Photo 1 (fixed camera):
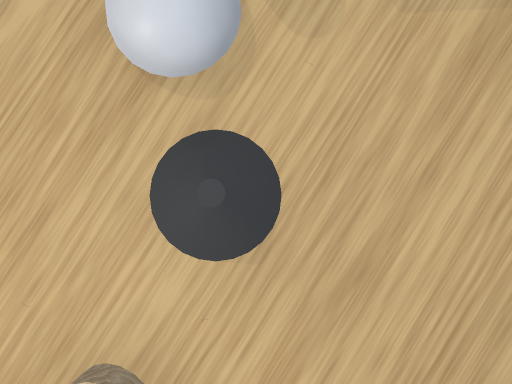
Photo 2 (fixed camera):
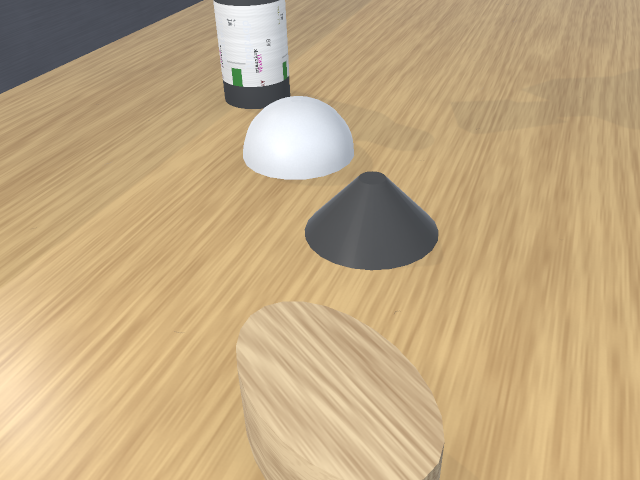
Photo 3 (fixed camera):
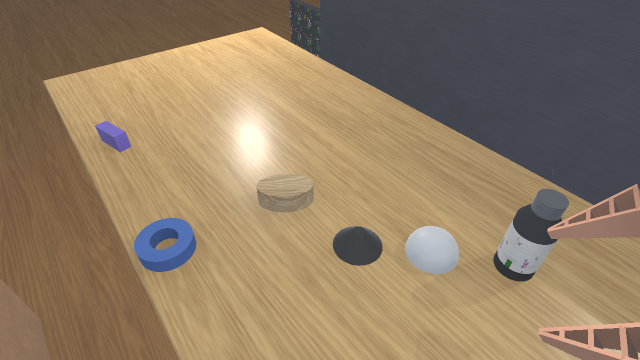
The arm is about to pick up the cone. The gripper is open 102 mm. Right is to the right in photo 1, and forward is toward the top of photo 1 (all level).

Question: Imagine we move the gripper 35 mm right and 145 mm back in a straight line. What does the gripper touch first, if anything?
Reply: Nothing
